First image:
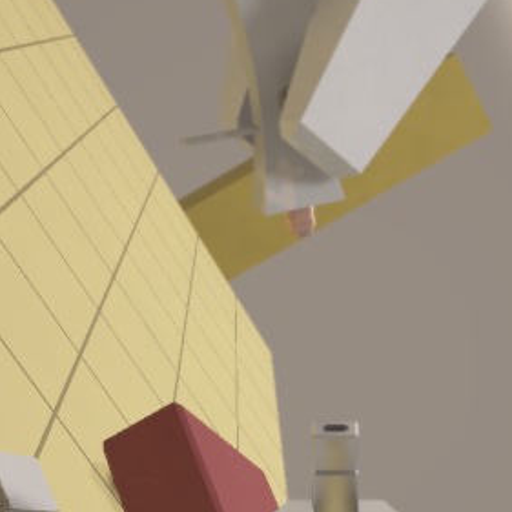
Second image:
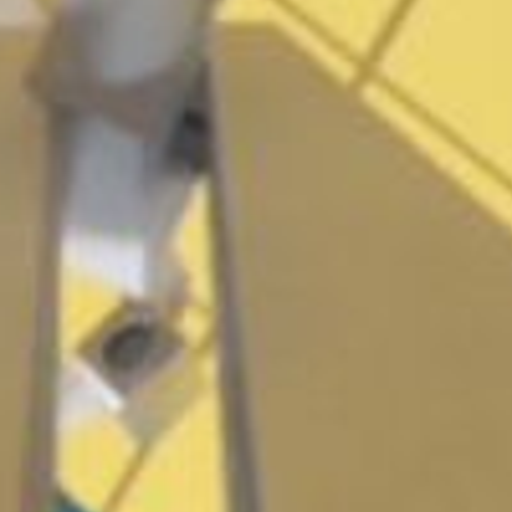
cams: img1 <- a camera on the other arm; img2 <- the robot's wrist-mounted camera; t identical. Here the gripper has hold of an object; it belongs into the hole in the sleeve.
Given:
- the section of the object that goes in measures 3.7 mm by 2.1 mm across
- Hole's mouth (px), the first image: [335, 427]
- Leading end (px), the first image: [302, 236]
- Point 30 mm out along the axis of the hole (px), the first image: [334, 228]
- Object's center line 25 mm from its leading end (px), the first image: [277, 46]
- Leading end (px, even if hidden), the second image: [136, 210]
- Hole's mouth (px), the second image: [128, 346]
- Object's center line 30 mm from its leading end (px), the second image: [133, 31]
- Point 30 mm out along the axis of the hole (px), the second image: [84, 262]
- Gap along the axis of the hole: 29.1 mm
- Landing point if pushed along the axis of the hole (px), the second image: [172, 298]
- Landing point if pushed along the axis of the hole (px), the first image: [306, 428]

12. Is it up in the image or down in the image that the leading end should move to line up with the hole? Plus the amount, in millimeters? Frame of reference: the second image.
Down, 3.1 mm

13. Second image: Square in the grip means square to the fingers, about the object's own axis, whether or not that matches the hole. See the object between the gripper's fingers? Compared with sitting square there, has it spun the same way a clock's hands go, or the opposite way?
It has spun the same way as a clock's hands, by 27°.

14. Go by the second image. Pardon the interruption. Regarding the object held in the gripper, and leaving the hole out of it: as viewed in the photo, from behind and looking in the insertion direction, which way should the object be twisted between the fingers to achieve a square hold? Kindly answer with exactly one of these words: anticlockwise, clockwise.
anticlockwise

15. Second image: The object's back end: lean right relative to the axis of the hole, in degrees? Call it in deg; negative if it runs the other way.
4

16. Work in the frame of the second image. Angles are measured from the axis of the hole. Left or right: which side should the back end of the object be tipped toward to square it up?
Left

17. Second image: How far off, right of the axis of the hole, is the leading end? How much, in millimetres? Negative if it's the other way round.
2.9

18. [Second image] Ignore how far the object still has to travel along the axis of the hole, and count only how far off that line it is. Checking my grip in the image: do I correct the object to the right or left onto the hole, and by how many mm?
Left, 2.9 mm

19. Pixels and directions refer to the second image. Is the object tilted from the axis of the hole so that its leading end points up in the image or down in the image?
Down

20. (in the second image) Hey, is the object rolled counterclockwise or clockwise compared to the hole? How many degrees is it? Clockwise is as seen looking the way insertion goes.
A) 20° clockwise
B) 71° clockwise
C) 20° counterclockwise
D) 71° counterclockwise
C
